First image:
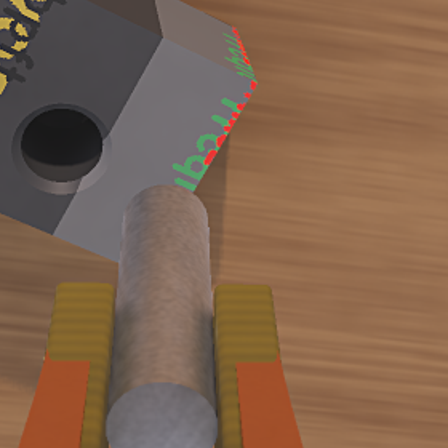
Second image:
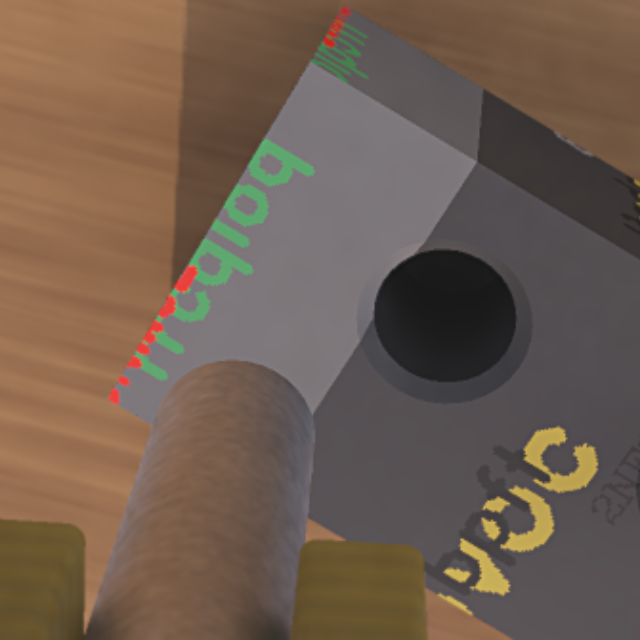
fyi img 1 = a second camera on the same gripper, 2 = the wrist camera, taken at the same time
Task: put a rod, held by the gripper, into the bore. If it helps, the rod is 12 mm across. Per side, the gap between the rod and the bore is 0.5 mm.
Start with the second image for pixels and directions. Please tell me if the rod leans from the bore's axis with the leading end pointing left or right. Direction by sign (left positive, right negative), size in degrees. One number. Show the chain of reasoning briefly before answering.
Leading end at (234, 434)
20 mm back along its center line: (202, 590)
If it were straight, that would be at (174, 589)
The difference has a component of 27.2 px right
At about 16.36 px/mm, that's 27.2 / 16.36 = 1.7 mm
Its back end leans asin(1.7 / 20) = 5° that way, so its leading end points left
=> 5

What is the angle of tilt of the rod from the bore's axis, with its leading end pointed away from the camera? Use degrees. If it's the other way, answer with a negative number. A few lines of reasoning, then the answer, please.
If it were straight, the rod would be seen about 29° from end-on
It's seen about 28° from end-on
Its back end leans 29 - 28 = 1° towards the camera, so its leading end points away from the camera
=> 1
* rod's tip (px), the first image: (165, 222)
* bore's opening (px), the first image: (62, 149)
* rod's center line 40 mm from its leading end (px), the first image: (162, 393)
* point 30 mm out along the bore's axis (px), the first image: (62, 242)
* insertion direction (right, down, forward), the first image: [-0.12, -0.40, 0.91]
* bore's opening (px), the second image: (444, 322)
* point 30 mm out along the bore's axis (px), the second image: (424, 493)
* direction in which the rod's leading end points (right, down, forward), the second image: [0.03, -0.23, 0.97]
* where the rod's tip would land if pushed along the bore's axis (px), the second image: (284, 305)
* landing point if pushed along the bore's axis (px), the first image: (153, 149)

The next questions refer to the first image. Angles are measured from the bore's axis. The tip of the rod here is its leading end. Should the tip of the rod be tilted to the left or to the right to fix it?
The tip should be tilted to the left.
